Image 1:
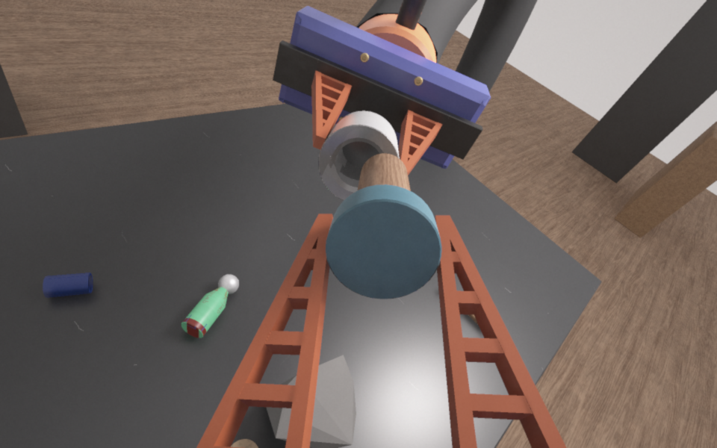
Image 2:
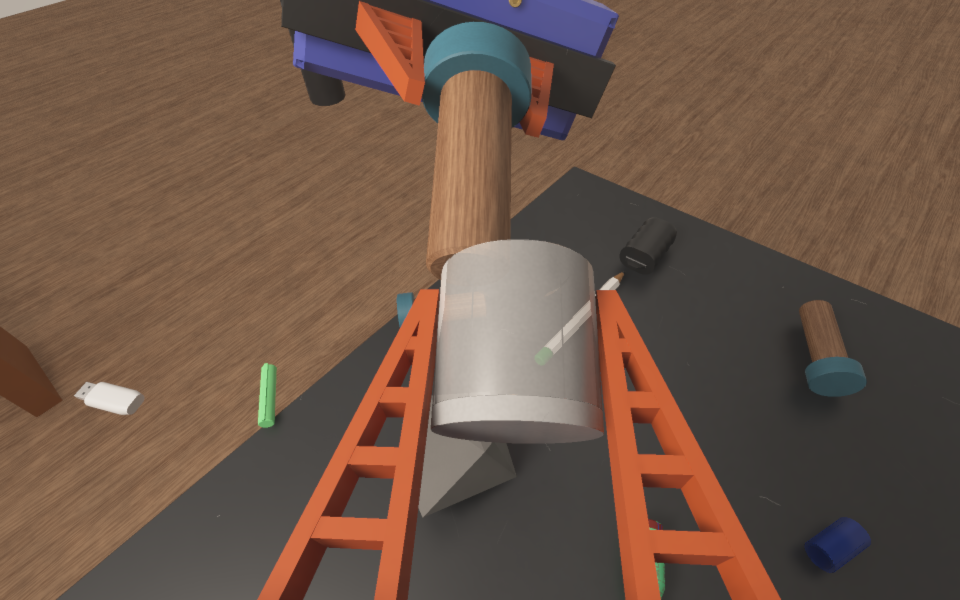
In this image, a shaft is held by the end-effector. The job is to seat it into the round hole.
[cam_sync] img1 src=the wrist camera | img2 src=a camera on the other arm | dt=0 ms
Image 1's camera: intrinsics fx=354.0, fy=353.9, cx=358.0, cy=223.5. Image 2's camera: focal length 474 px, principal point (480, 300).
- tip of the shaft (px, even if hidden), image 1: (383, 175)
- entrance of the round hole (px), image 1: (358, 166)
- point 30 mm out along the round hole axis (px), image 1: (353, 190)
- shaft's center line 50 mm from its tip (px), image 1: (383, 225)
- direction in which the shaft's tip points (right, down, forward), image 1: [0.07, -0.44, 0.89]
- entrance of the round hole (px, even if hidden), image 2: (516, 276)
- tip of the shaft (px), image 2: (467, 270)
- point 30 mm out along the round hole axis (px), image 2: (517, 176)
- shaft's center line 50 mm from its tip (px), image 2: (475, 115)
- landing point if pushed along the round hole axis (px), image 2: (467, 275)
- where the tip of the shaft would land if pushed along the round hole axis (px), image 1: (383, 174)

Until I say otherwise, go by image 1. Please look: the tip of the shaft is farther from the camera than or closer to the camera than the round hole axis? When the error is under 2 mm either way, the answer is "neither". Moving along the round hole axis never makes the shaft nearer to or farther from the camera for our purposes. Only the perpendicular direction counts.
farther

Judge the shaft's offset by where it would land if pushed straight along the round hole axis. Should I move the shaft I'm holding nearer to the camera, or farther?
I should move it nearer.

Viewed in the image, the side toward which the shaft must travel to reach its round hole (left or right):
Left
